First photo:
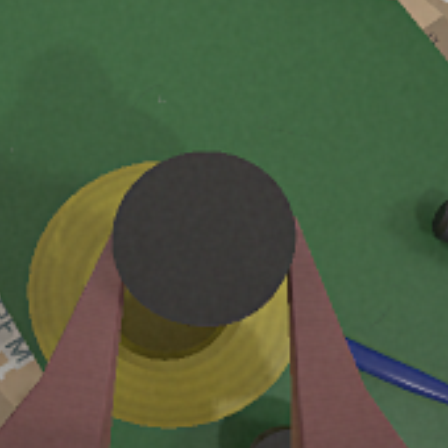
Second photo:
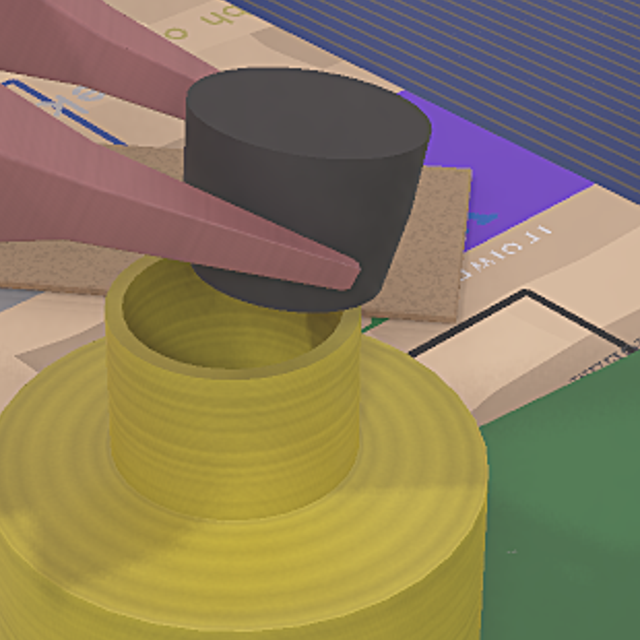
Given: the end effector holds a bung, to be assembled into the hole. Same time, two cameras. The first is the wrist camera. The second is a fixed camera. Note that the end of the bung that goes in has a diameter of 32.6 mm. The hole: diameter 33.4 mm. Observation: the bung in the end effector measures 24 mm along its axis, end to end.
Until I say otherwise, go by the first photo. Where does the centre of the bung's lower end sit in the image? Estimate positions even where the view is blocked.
(214, 260)
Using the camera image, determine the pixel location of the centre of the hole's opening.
(164, 293)
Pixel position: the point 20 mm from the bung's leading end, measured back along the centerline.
(204, 240)
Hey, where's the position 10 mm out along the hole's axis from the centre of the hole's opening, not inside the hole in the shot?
(163, 292)
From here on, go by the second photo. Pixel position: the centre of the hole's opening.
(232, 303)
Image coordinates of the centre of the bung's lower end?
(286, 268)
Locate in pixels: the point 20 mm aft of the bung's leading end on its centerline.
(304, 139)
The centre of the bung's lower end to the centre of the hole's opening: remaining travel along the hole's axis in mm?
13.3 mm
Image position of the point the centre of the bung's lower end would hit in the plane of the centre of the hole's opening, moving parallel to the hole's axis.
(286, 344)
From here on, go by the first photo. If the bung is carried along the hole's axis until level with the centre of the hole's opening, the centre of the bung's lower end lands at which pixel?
(211, 264)
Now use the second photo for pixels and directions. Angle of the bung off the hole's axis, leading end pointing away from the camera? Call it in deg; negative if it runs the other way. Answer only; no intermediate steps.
-8
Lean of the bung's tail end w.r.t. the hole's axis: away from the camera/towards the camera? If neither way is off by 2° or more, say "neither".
away
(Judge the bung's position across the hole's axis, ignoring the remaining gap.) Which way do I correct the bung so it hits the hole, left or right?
left
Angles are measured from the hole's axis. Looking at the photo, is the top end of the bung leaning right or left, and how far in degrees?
Right, 8°
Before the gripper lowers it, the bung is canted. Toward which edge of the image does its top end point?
Right
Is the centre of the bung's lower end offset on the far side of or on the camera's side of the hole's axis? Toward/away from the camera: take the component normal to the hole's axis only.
camera's side
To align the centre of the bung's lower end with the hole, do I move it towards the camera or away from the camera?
away
